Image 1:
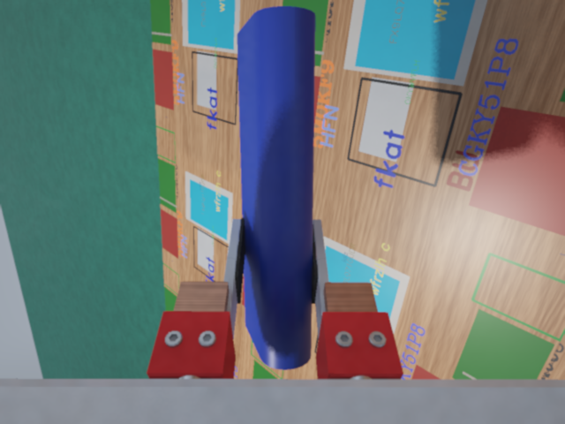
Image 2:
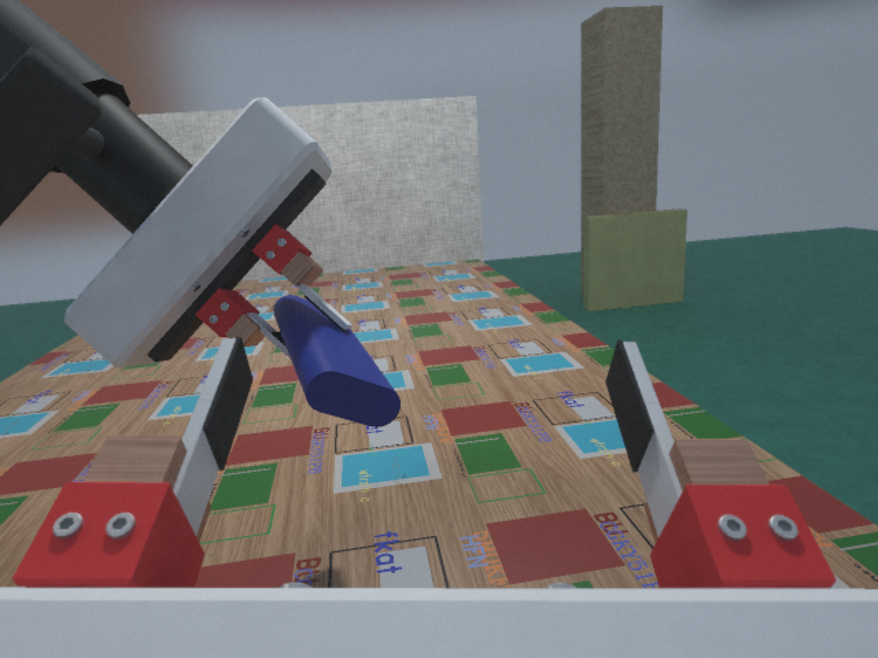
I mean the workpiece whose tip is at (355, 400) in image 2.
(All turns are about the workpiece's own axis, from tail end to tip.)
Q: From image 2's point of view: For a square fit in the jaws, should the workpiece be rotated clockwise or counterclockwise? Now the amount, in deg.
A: Clockwise, 17°
